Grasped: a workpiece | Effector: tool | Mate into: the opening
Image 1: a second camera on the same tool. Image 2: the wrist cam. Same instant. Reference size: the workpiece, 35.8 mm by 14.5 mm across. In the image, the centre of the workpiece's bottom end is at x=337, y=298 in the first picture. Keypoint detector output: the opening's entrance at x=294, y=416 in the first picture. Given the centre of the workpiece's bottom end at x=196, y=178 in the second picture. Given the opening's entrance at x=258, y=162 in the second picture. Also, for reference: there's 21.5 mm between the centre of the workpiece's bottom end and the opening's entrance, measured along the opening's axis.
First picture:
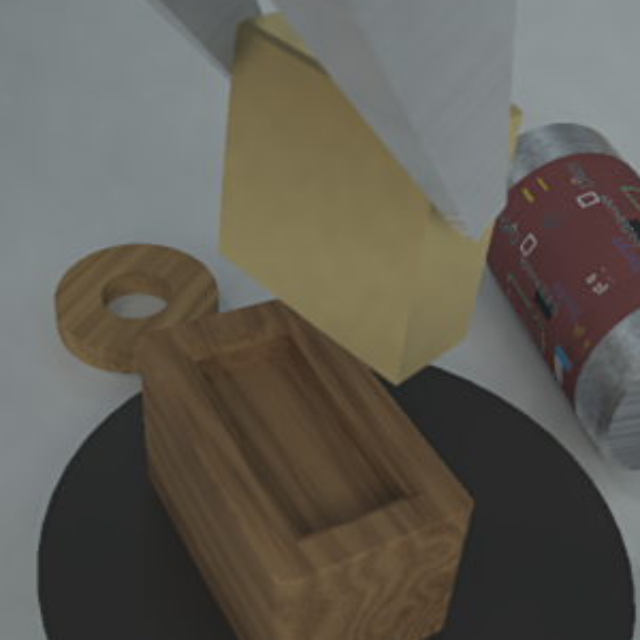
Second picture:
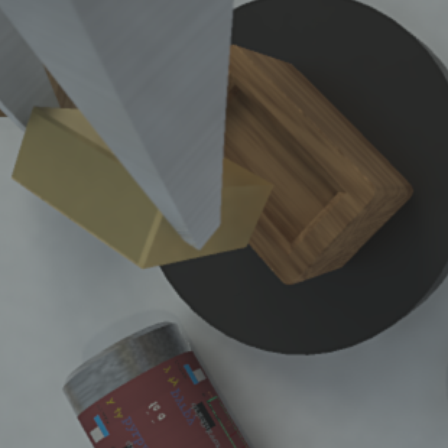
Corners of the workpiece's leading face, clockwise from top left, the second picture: x=150, y=119, x=271, y=186, x=246, y=241, x=130, y=171
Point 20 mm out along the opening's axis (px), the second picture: x=214, y=161

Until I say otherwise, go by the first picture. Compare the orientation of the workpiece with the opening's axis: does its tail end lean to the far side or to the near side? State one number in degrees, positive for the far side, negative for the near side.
0
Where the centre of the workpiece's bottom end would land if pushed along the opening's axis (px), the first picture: x=324, y=408

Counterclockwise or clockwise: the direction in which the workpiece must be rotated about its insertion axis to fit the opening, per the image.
clockwise

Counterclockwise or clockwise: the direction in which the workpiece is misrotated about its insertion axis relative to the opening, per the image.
counterclockwise
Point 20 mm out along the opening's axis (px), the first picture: x=303, y=314
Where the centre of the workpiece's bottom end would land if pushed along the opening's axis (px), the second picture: x=244, y=177
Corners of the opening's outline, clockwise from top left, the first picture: x=194, y=351, x=290, y=325, x=408, y=487, x=302, y=527
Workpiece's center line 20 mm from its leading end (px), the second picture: x=139, y=179

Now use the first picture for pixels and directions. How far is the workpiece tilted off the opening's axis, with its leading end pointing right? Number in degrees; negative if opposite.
0

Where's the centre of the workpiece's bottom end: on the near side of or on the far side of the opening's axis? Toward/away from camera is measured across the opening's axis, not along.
Far side

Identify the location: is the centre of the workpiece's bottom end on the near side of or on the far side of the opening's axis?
Far side
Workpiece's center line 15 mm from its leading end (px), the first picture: x=349, y=209
